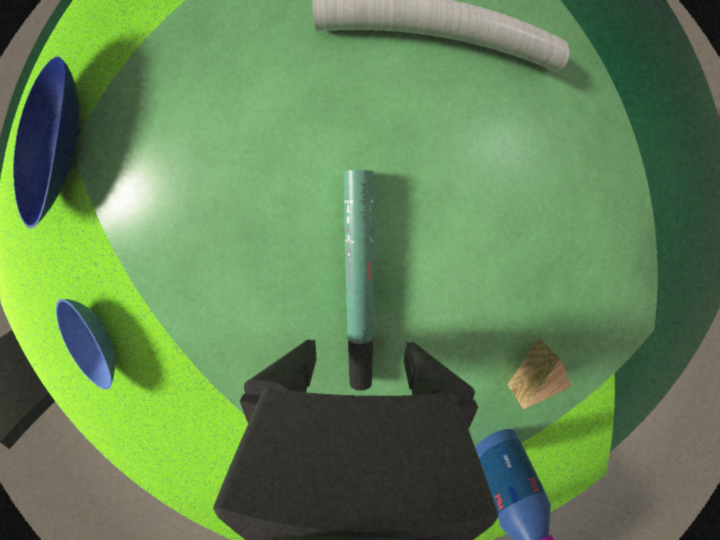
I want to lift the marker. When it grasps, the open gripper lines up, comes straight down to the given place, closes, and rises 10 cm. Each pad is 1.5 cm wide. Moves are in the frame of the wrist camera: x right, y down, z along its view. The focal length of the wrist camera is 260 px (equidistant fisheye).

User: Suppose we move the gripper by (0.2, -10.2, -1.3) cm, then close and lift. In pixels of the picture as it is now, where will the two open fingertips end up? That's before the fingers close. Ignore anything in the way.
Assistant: (315, 171) and (411, 173)

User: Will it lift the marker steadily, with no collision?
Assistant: Yes.

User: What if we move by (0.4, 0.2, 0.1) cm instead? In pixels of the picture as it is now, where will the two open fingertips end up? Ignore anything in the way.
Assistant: (322, 352) and (410, 354)

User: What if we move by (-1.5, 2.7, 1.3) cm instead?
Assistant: (299, 379) and (377, 383)
